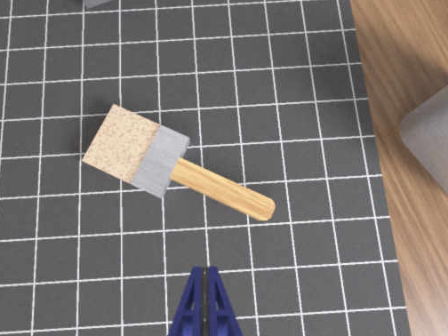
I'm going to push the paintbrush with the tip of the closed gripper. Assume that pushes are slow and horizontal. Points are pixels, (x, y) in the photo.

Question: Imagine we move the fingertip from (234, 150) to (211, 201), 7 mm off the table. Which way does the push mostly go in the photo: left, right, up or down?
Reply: down

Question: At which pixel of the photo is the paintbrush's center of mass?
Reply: (166, 164)

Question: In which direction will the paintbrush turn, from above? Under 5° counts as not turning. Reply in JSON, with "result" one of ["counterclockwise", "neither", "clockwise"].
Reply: {"result": "clockwise"}
